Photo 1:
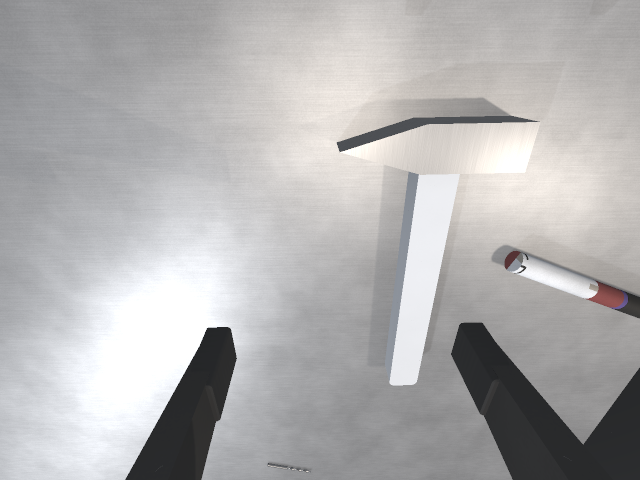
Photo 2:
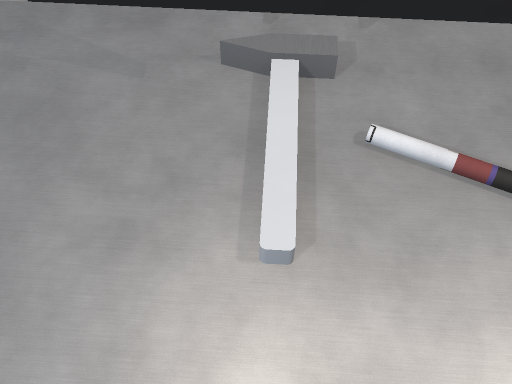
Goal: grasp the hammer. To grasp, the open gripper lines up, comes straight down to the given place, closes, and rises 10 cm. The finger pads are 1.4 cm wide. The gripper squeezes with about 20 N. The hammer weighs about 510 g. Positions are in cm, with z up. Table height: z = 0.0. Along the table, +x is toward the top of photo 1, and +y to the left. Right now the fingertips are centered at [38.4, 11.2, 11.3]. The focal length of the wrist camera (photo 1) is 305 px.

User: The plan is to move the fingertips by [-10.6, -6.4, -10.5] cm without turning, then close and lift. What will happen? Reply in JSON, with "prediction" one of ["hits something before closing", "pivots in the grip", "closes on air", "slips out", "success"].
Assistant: {"prediction": "pivots in the grip"}

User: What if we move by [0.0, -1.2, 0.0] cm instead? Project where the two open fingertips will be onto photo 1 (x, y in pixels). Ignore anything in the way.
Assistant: [268, 342] and [487, 338]

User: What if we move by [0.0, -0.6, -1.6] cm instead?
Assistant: [257, 312] and [452, 309]
